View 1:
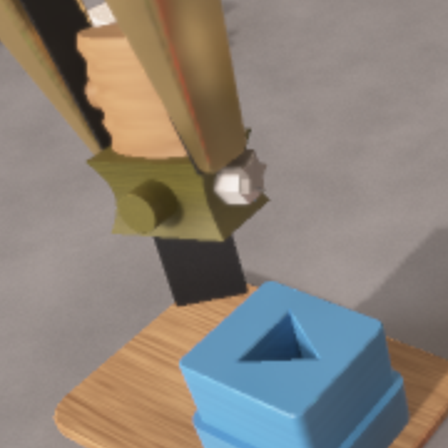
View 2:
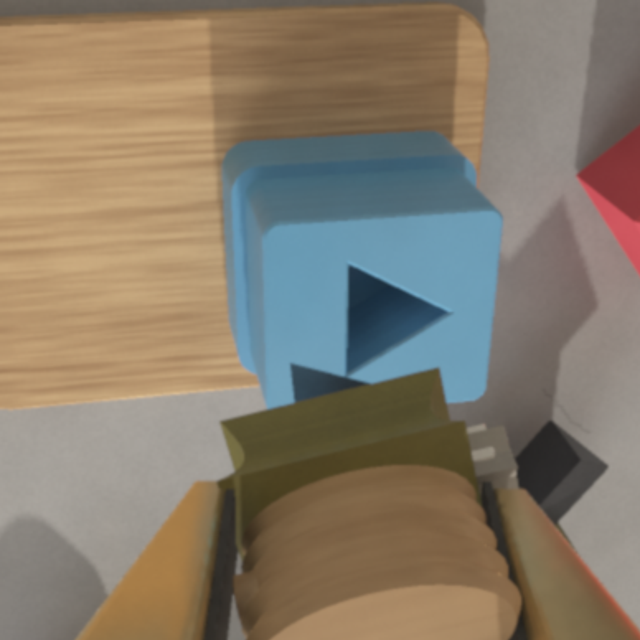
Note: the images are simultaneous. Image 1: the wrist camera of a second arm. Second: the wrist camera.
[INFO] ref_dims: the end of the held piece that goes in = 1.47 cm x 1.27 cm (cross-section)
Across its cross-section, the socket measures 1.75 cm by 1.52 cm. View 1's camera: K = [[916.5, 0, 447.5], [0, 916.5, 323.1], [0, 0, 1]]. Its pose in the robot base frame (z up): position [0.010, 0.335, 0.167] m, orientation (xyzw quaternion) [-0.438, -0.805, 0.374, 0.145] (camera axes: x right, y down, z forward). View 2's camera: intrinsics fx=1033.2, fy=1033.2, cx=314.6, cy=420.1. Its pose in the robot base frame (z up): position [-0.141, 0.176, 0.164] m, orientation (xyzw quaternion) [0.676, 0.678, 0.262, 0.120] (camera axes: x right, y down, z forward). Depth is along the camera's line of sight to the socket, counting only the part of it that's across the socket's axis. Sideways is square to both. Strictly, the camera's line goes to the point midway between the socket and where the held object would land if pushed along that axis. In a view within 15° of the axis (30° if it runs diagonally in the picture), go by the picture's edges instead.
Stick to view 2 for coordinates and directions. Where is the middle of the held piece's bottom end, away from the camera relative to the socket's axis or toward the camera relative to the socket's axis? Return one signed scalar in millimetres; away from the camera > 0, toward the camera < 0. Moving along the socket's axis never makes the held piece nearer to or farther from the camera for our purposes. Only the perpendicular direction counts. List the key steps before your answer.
View 2: tip at x=334, y=403, socket at x=382, y=318
View 1: tip at x=214, y=290, socket at x=281, y=342
Let g be the gap along the axis, d the offset away from view 2's camera, and s the offset to the right in view 2
s ≈ -11.1 mm
In view 2 it looks 6.6 mm out along the axis: 0.5 g + 0.86 d + 0.06 s = 6.6
In view 1 it looks 14.1 mm out along the axis: 0.75 g - 0.59 d - 0.3 s = 14.1
Solving: g = 14.4 mm, d = 0.1 mm
So: 0.1
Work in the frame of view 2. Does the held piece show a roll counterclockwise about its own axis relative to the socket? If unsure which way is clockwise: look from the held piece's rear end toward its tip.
Yes
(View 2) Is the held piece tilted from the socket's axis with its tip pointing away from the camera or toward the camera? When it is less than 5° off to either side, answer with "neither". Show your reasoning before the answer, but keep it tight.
If it were straight, the held piece would be seen about 33° from end-on
It's seen about 24° from end-on
Its rear end leans 33 - 24 = 9° toward the camera, so its tip points away from the camera
So: Away
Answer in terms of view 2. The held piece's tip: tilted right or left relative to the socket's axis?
Right
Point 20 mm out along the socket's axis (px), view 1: x=259, y=270
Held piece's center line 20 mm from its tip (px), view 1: x=187, y=201
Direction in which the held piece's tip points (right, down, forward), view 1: [0.13, 0.84, 0.53]
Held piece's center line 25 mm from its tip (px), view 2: x=352, y=492
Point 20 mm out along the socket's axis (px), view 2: x=420, y=387
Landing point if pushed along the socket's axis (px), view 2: x=313, y=352
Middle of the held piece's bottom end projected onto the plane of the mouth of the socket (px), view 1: x=232, y=341
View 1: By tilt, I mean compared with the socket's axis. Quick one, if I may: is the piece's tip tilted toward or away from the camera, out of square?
Toward
